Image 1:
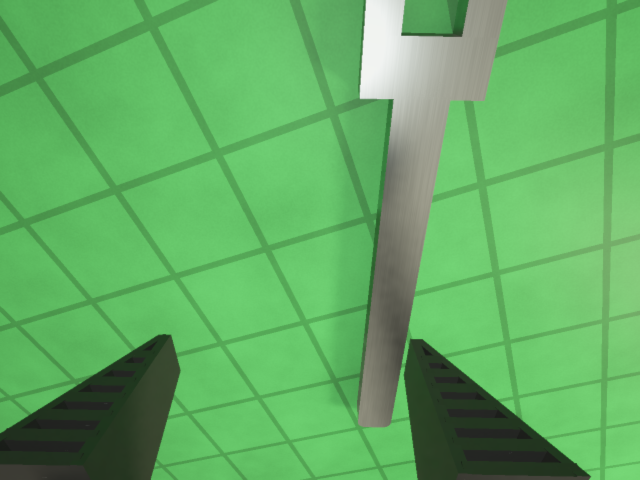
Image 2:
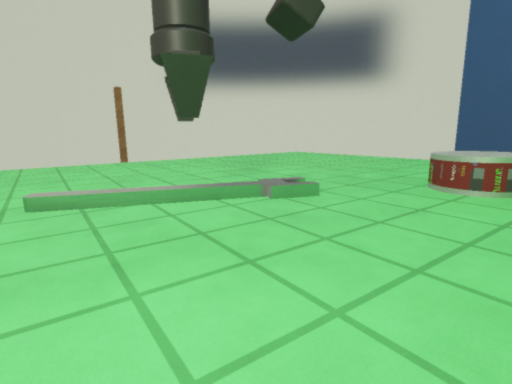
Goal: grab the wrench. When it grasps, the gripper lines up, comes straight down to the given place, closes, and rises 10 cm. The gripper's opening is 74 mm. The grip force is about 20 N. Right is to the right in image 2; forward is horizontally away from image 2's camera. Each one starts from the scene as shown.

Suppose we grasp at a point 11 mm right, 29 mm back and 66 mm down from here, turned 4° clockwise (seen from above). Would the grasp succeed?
Yes.

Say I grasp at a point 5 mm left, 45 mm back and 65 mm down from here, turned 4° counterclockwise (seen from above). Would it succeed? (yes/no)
yes

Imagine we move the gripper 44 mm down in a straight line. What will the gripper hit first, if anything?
Nothing

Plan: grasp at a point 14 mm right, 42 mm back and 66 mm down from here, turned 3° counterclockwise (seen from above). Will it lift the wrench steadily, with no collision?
Yes

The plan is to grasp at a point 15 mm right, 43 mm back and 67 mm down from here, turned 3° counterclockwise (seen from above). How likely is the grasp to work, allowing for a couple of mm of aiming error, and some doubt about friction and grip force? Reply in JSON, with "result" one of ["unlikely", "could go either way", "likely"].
{"result": "likely"}

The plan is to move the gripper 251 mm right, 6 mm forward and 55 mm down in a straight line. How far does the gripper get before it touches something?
About 232 mm
